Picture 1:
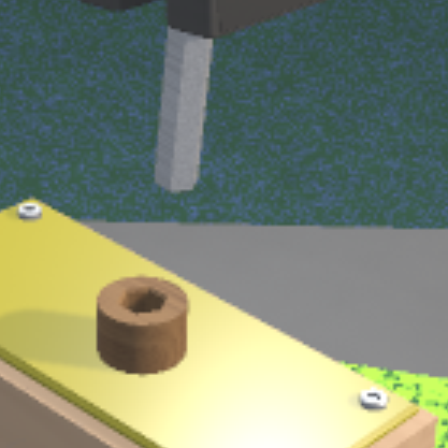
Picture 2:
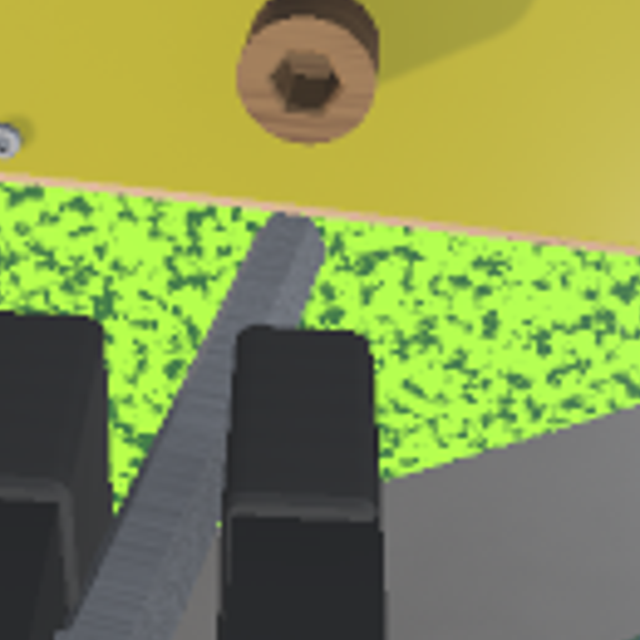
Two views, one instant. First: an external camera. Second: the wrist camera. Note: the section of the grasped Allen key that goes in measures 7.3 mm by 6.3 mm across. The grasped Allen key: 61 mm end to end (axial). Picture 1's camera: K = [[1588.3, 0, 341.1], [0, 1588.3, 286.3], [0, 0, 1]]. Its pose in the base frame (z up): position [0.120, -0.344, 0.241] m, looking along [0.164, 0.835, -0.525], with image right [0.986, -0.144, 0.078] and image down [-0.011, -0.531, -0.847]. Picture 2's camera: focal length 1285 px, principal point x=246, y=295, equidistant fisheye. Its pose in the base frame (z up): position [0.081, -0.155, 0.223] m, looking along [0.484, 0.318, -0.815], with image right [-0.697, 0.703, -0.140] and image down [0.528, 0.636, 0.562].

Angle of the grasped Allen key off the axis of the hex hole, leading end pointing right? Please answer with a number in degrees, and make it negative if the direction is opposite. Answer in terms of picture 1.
-3.5
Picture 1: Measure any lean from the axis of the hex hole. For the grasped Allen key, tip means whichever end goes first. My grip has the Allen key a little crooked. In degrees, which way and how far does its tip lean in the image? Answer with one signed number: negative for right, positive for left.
3.5°
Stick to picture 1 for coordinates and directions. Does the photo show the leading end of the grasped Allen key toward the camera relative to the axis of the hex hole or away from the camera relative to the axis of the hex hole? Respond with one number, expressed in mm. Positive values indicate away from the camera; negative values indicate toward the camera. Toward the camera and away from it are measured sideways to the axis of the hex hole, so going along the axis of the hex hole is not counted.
6.6
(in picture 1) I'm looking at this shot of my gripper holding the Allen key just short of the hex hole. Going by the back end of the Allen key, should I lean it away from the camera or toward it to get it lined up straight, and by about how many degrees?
Away from the camera, 5.5°
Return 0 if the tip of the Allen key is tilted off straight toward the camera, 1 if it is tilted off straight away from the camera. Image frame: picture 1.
1
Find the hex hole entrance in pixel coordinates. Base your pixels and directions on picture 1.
x=142, y=299
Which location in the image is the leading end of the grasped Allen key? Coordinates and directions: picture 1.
x=175, y=182
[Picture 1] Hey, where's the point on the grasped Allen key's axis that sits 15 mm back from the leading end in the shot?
x=183, y=102
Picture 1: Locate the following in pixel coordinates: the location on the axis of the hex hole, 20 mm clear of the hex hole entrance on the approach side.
x=144, y=193
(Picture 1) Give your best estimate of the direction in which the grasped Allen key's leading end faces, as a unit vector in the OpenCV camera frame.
[-0.15, 0.79, 0.60]
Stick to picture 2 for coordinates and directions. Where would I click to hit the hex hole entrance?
x=305, y=82
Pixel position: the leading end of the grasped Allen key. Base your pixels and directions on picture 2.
x=291, y=240
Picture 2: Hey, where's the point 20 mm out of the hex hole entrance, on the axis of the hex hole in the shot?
x=283, y=173
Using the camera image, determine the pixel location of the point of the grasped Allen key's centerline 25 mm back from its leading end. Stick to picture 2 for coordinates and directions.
x=224, y=392
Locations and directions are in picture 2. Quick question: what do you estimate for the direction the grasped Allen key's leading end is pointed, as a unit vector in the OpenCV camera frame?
[0.25, -0.52, 0.81]
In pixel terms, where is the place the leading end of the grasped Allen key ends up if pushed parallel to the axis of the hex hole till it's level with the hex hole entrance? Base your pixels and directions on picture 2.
x=310, y=150
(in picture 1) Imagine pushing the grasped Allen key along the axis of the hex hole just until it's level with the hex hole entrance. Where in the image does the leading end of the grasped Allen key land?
x=173, y=279
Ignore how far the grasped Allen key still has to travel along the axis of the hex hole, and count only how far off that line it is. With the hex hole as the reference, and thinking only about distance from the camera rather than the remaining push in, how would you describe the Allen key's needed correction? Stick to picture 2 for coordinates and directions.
Closer to the camera
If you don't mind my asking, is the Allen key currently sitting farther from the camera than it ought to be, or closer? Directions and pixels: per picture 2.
farther
